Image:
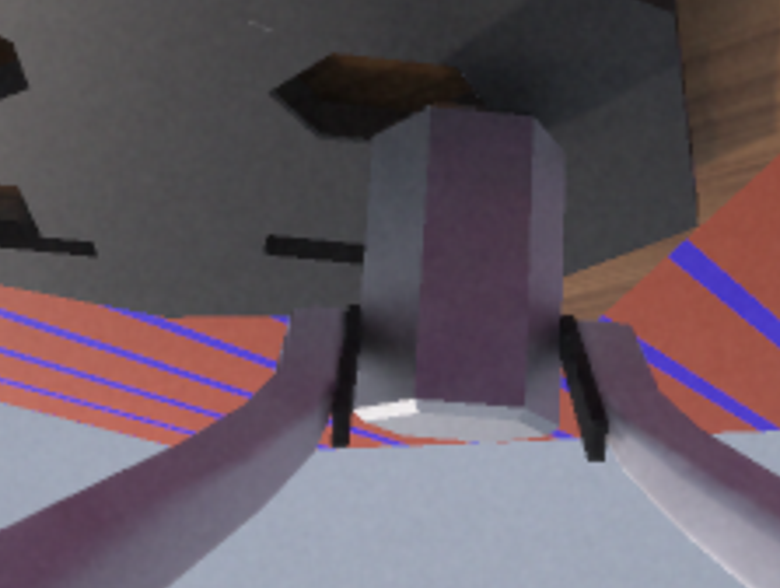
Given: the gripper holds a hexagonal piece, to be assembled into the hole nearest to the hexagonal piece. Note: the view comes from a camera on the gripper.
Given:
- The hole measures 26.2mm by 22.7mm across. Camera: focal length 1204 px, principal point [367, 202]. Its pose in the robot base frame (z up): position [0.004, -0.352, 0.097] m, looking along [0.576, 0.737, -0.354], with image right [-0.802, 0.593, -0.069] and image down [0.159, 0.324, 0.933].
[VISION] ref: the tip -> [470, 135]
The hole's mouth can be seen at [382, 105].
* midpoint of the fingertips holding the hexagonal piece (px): [460, 326]
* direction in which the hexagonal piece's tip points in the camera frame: [0.07, -0.94, 0.32]
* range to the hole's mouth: 14.2 cm
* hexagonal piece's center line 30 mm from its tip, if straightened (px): [459, 386]
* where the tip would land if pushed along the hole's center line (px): [470, 115]
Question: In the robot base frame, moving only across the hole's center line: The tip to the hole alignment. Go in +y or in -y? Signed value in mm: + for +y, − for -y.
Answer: -7.2
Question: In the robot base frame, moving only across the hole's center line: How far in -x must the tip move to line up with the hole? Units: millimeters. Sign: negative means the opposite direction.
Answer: -7.8
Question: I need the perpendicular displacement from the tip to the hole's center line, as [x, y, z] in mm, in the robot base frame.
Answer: [7.8, -7.2, 0.0]
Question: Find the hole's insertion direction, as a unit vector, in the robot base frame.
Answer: [0.00, 0.00, -1.00]
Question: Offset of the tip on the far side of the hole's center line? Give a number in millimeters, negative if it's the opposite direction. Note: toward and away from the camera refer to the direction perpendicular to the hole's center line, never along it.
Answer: +1.4
